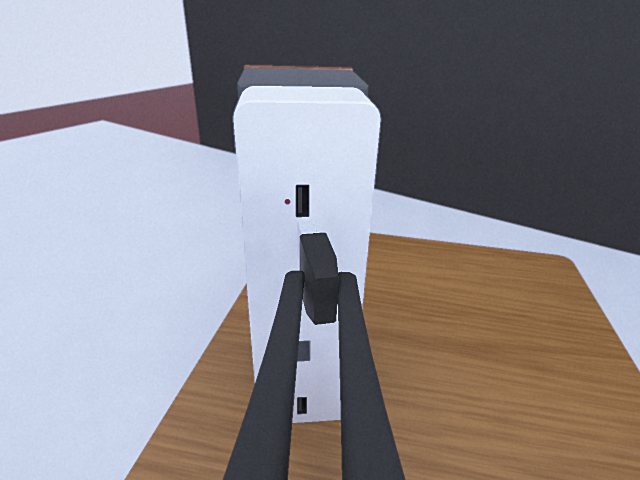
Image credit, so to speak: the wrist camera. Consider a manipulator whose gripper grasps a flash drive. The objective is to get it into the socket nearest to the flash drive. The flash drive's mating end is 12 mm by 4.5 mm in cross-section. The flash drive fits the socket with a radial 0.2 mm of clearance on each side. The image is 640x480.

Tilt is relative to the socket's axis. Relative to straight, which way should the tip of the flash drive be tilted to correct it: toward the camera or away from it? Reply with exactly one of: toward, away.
away
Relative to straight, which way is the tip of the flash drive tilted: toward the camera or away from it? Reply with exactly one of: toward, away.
toward
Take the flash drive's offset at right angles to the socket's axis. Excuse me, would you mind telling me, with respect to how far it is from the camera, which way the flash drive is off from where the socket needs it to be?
Too far from the camera
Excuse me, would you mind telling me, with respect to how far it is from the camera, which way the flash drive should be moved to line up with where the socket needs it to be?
Nearer the camera
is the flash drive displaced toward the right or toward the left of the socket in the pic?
toward the left
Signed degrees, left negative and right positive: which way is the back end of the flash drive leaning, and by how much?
+6°
